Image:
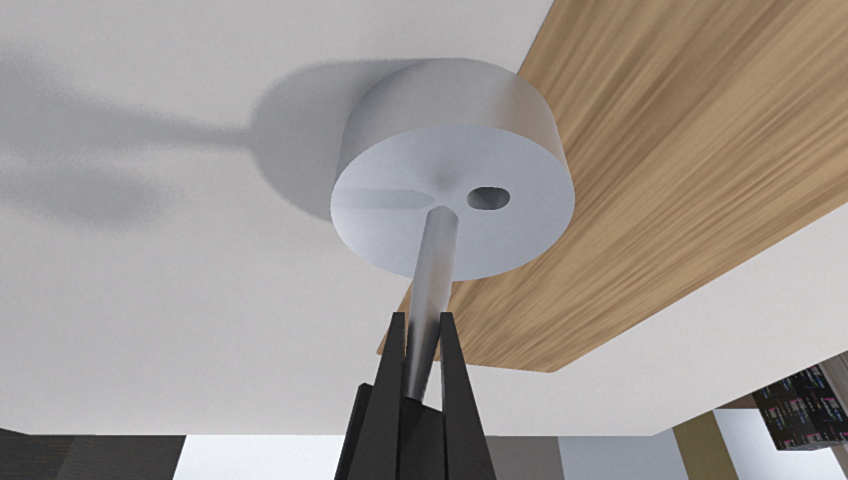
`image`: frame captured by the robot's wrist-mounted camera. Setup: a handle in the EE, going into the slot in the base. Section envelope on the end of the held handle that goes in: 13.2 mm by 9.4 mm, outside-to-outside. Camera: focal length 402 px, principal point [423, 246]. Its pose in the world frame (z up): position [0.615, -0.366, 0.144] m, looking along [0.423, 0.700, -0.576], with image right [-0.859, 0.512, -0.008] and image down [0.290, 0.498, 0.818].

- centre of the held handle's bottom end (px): [444, 212]
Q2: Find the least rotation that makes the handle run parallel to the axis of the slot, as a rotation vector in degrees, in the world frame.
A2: [-9, -4, 0]
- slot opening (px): [488, 198]
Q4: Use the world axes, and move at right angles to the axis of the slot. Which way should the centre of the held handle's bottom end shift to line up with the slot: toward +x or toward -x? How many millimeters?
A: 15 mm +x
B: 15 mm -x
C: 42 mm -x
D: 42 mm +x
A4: B
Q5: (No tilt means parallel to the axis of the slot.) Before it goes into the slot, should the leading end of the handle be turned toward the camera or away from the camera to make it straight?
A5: toward
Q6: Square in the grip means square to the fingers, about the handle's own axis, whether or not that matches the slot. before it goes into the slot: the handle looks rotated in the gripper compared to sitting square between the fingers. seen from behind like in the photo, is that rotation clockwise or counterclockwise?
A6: clockwise
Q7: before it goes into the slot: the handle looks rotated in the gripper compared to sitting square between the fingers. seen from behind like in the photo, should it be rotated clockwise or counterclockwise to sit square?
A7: counterclockwise
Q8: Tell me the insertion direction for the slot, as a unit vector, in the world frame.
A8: [0.00, 0.00, -1.00]
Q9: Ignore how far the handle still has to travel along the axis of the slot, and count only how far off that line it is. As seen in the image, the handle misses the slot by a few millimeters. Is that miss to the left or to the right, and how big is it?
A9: To the left, 17 mm
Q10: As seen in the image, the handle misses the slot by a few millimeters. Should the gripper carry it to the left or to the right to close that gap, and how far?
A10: To the right, 17 mm
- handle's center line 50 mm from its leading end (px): [424, 327]
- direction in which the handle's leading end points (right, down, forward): [0.15, -0.75, 0.65]
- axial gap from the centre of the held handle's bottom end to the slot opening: 7 mm
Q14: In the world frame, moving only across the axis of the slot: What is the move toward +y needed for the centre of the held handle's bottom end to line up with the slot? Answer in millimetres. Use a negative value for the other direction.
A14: 9
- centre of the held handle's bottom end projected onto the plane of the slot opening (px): [444, 199]
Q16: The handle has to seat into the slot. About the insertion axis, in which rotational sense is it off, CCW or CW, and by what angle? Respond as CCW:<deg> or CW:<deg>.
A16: CW:27
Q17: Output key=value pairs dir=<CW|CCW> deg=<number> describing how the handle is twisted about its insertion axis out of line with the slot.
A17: dir=CW deg=27
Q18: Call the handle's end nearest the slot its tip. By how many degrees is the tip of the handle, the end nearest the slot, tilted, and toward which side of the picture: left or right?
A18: 8° to the right
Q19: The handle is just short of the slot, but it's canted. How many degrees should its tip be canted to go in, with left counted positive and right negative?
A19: +8°
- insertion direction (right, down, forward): [0.01, -0.82, 0.58]
